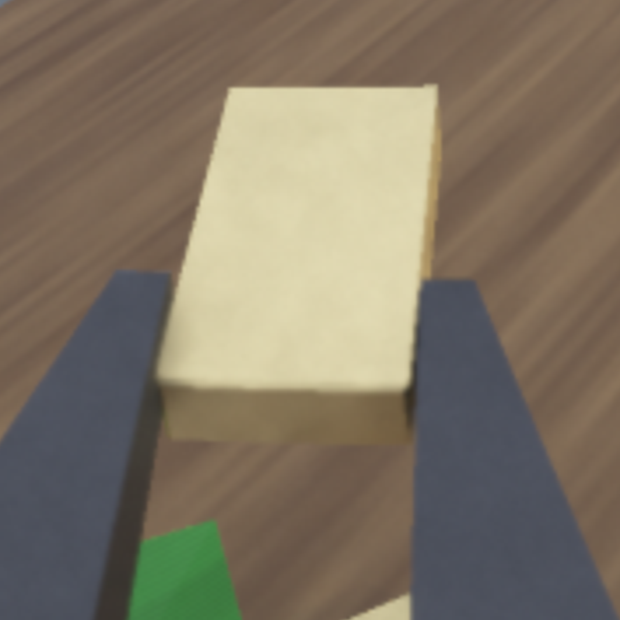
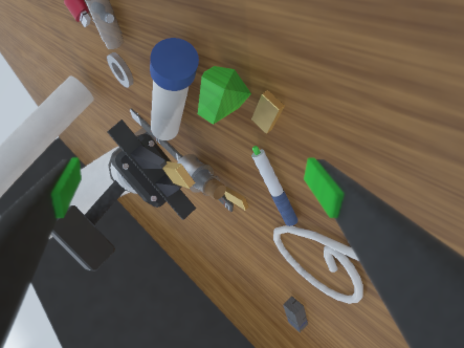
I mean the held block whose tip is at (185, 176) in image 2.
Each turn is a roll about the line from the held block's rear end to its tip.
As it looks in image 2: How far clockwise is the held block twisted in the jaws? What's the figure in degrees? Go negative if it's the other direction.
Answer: 3
